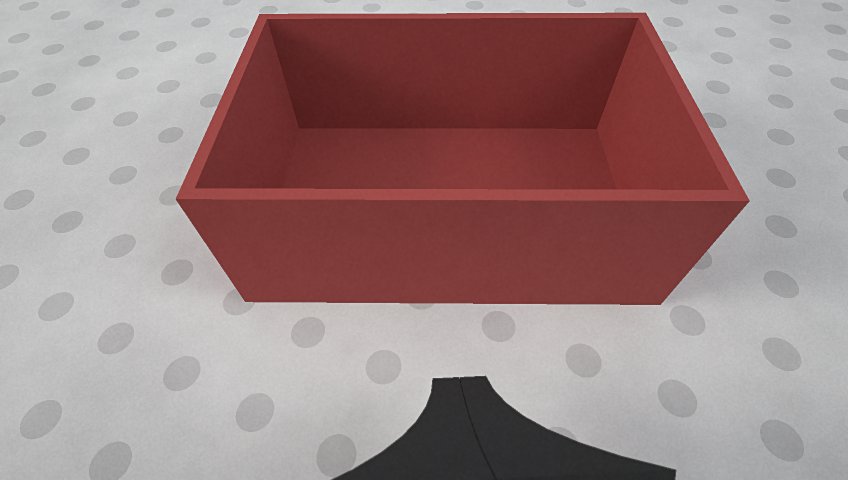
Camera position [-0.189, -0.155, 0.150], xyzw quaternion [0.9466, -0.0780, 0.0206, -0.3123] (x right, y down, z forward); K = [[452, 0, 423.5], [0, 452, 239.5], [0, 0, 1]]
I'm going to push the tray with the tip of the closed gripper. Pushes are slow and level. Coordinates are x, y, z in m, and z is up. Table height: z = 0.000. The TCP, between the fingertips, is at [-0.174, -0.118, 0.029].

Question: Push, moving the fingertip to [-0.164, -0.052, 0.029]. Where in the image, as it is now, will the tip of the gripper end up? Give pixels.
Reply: [450, 201]

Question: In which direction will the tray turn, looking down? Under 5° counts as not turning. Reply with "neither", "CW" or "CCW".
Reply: neither

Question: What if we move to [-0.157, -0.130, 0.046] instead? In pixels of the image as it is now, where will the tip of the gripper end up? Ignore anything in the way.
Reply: [551, 407]

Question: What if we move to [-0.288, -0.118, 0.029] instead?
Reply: [7, 466]

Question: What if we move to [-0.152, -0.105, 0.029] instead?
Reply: [526, 334]

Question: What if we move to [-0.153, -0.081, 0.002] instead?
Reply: [491, 305]

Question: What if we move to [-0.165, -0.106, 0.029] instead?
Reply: [482, 343]
